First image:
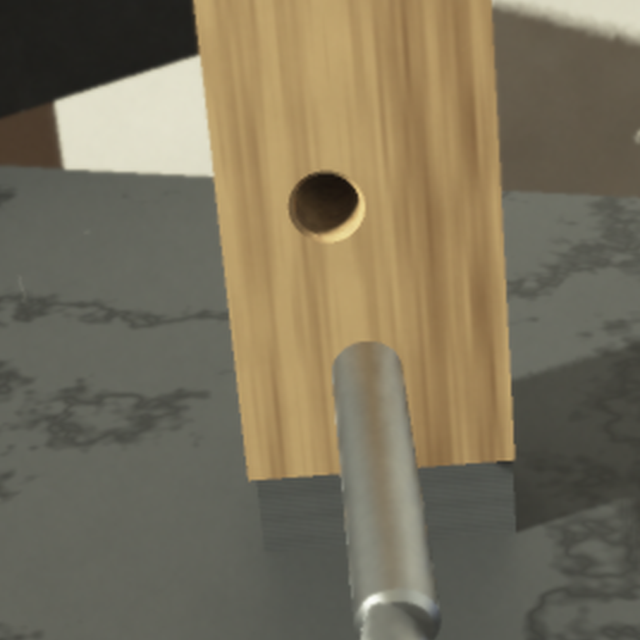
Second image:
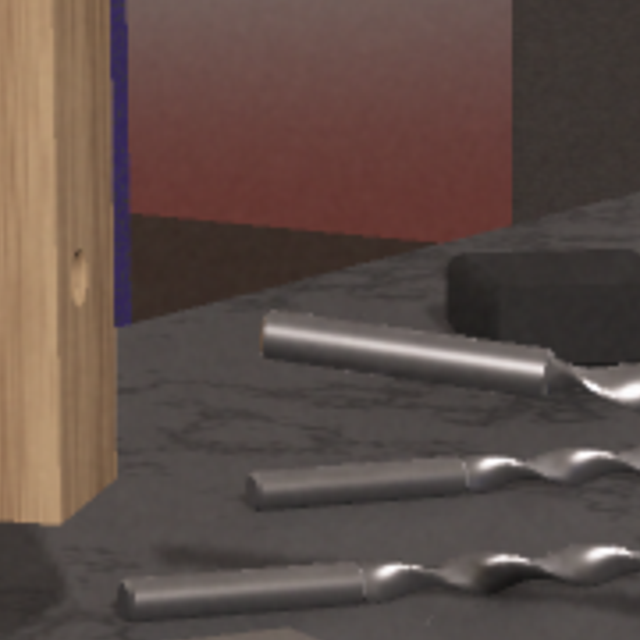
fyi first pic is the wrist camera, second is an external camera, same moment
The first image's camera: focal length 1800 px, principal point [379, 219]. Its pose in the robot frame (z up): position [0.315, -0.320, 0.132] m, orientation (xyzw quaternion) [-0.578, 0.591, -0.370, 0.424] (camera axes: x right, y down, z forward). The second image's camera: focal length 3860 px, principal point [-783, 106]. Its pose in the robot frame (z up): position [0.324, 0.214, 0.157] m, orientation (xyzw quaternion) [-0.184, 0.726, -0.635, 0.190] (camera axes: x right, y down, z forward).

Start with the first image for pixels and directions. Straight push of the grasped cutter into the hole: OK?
Not yet. Swing the grasped cutter's back end 2° left and 6° closer to the camera, pivoting on its leading end. Shift the grasped cutter 4 mm left and 7 mm closer to the camera. Then guide it straight in.
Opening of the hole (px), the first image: [326, 206]
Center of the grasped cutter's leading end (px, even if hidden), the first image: [366, 367]
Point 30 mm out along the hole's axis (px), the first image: [326, 324]
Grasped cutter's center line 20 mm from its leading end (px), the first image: [381, 491]
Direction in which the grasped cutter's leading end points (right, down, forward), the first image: [-0.07, -0.46, 0.88]
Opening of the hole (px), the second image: [79, 277]
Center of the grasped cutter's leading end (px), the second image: [263, 333]
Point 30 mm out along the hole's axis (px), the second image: [297, 286]
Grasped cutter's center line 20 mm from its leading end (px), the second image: [412, 355]
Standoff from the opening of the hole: 25 mm
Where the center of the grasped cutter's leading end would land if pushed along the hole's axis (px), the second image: [86, 325]
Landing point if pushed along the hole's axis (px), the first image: [361, 267]

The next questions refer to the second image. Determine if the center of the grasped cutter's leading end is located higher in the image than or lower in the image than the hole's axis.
Lower

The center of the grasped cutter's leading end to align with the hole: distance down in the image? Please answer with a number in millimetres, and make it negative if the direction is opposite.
-7
